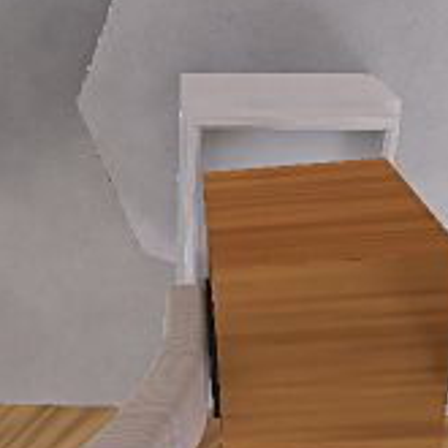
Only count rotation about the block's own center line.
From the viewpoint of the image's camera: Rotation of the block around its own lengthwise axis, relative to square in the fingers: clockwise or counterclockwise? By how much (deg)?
0.0°
